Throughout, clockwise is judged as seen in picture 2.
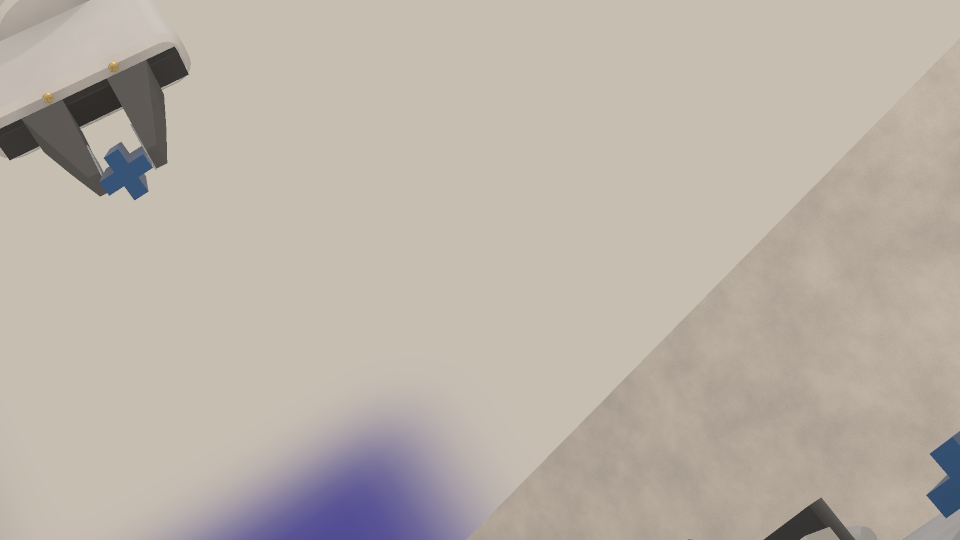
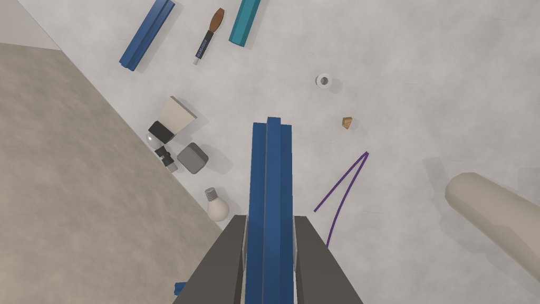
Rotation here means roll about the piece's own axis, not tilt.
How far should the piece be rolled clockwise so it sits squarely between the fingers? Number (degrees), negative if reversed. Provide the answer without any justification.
-6
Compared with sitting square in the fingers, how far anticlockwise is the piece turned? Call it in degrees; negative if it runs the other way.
-6
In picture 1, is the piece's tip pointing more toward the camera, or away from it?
Toward
